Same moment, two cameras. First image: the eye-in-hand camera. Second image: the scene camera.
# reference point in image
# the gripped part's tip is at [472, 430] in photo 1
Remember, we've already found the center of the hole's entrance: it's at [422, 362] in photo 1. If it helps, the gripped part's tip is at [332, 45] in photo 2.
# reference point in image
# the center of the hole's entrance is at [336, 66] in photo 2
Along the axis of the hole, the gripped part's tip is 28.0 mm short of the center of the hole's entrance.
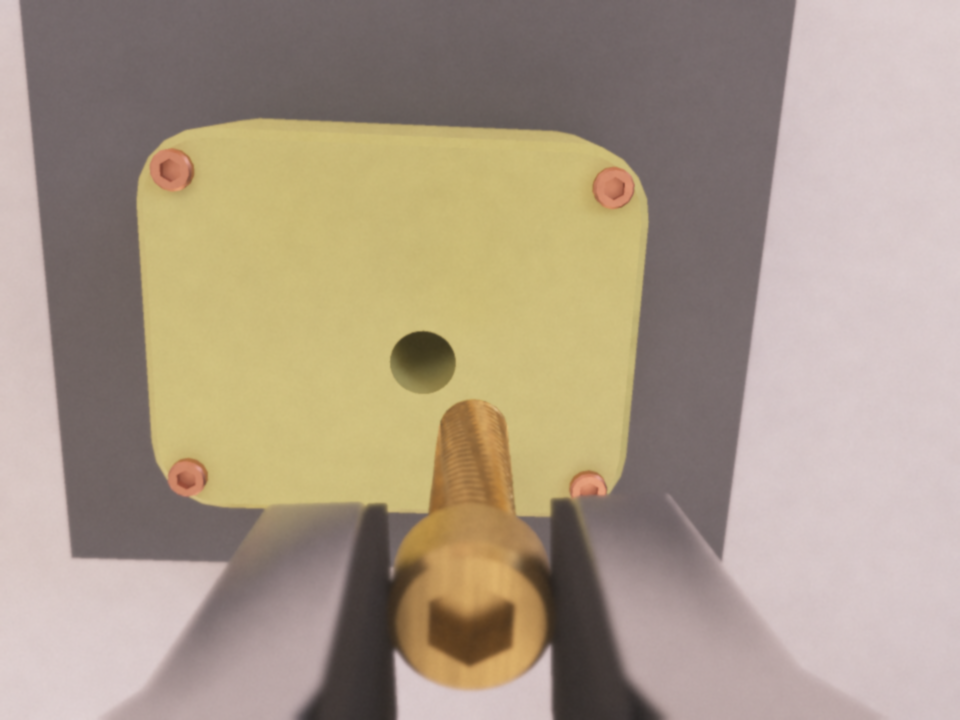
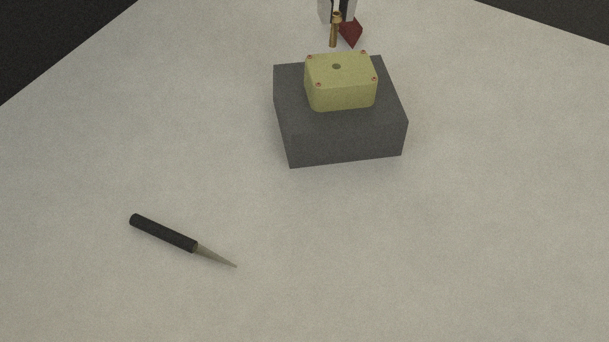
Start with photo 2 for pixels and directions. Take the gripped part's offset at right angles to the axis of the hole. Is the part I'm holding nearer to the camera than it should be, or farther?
It's nearer than it should be.
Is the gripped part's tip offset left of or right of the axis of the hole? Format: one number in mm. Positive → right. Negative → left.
-6.1
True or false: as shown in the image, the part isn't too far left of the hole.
False
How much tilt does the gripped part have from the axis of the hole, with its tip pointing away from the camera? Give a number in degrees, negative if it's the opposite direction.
0
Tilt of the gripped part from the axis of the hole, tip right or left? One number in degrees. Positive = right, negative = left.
-1
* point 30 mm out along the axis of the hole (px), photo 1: [413, 441]
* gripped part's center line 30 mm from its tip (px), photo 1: [471, 563]
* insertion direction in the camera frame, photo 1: [-0.02, -0.29, 0.96]
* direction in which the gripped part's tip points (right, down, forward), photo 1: [0.00, -0.29, 0.96]
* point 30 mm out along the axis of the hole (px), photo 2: [338, 43]
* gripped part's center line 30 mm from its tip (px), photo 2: [335, 21]
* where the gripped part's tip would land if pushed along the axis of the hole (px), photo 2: [330, 67]
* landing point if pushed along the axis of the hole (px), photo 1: [469, 359]
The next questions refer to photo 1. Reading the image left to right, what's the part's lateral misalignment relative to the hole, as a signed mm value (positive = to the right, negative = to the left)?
+6.6 mm
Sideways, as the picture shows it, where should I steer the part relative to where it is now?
Further left
